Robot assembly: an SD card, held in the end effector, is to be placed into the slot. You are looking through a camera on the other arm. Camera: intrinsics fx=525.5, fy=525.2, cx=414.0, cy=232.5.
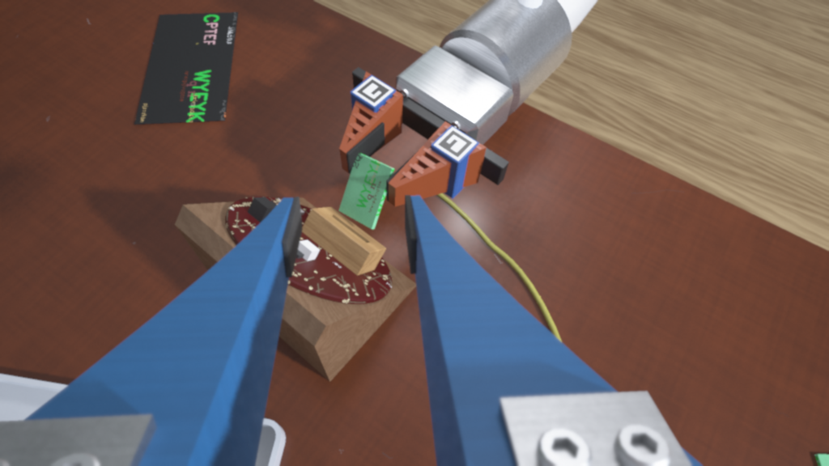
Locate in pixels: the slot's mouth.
(349, 228)

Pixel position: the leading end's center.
(356, 219)

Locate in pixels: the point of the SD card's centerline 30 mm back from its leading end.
(374, 164)

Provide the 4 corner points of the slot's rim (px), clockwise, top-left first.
(329, 214), (333, 214), (370, 242), (366, 242)

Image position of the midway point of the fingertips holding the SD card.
(367, 177)

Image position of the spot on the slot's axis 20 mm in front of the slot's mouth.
(367, 194)

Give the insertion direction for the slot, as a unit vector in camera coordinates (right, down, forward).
[-0.48, 0.82, 0.31]

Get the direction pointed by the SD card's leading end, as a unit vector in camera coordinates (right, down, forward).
[-0.33, 0.92, 0.23]

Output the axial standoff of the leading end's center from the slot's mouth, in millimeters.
4.5 mm

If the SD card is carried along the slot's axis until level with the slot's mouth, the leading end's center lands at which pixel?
(352, 227)

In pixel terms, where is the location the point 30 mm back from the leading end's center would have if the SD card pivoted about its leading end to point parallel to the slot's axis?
(383, 169)

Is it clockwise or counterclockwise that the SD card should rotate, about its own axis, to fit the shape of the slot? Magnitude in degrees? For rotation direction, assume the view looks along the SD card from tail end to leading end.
Counterclockwise, 12°

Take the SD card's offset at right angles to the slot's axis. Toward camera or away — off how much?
3.1 mm away from the camera.

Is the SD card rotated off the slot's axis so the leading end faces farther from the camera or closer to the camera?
Closer

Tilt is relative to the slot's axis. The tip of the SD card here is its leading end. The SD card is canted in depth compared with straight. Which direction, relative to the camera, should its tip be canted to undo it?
Away from the camera

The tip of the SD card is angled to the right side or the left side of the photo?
It is angled to the right side.

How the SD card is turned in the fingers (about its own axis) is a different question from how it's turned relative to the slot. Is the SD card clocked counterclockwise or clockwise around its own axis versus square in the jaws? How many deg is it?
Clockwise, 12°
